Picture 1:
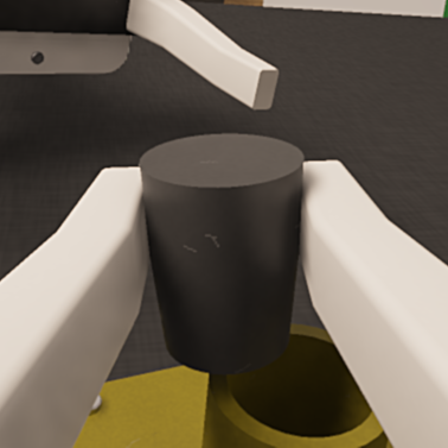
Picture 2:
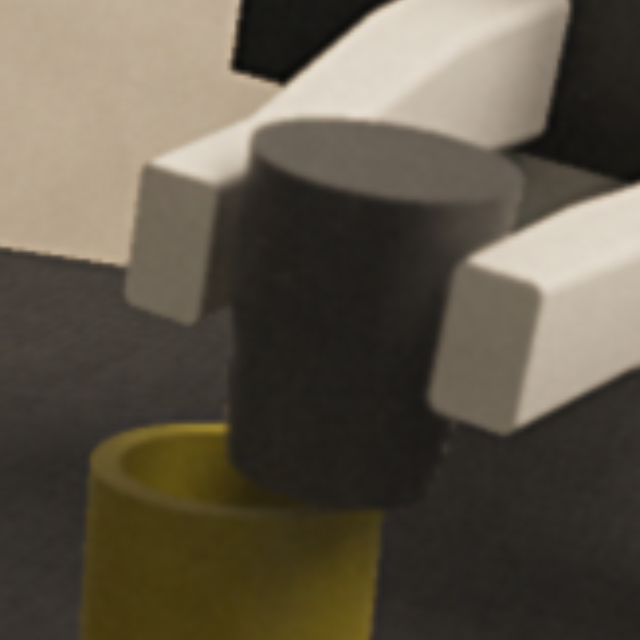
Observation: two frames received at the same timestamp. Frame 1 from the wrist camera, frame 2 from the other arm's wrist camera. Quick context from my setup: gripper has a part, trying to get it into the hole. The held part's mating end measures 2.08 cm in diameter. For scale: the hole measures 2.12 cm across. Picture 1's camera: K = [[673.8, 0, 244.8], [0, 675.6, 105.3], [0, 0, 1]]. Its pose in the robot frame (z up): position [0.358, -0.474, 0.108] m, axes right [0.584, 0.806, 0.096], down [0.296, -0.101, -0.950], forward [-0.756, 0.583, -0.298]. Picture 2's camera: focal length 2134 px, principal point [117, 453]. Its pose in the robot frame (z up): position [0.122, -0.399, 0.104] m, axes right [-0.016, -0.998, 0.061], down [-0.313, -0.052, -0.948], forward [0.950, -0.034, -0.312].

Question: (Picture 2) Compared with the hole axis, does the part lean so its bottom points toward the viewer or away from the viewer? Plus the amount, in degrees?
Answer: away, 6 degrees

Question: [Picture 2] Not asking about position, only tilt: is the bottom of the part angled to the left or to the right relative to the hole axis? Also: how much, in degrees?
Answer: left, 4 degrees

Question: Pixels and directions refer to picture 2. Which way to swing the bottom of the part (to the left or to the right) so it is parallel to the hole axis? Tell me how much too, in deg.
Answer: right, 4 degrees

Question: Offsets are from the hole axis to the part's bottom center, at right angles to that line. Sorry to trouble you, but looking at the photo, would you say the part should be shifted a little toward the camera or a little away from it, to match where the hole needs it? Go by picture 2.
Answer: away

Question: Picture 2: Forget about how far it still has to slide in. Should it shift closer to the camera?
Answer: No

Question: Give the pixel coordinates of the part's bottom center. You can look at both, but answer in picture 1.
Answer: [227, 335]

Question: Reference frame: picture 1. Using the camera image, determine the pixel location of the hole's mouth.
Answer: [301, 380]

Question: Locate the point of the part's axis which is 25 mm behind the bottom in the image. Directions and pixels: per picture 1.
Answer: [222, 171]

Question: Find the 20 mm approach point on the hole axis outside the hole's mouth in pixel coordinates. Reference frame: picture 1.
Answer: [319, 255]

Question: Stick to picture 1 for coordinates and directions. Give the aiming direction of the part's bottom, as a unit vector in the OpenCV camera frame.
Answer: [0.02, 0.97, 0.25]

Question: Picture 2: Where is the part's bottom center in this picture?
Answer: [329, 462]

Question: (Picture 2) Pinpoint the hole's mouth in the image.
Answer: [237, 468]

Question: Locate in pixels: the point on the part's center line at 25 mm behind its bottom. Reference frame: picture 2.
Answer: [381, 180]

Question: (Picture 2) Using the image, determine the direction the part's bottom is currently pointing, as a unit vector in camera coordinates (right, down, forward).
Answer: [-0.12, 0.90, 0.41]

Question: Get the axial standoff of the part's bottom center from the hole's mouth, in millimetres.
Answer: 4.0 mm

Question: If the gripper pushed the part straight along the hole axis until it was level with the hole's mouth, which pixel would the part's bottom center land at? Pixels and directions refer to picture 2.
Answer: [325, 506]

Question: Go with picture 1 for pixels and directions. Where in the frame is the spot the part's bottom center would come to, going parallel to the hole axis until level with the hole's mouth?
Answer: [224, 358]
